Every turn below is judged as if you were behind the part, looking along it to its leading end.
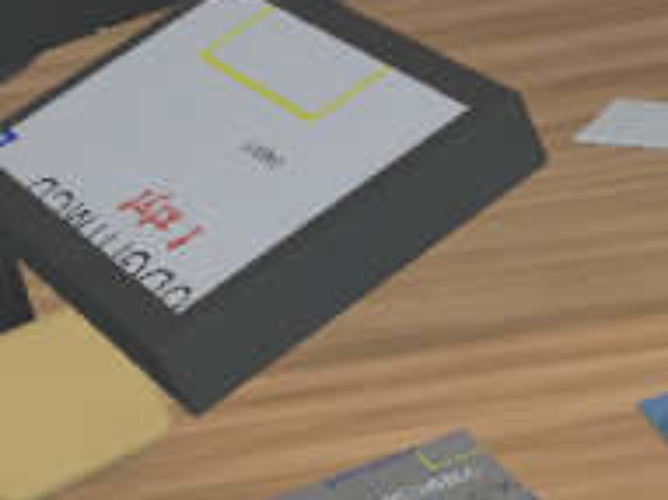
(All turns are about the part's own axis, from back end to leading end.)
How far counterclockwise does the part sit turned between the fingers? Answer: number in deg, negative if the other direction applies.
-13
